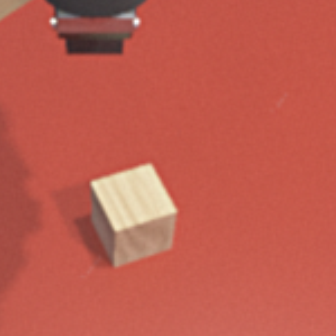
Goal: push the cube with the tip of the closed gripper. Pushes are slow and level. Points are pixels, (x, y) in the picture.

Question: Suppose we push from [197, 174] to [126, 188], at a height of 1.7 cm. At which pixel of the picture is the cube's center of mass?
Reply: [132, 216]

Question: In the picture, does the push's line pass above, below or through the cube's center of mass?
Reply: Above it

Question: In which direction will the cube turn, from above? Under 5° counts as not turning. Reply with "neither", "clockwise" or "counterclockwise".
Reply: counterclockwise
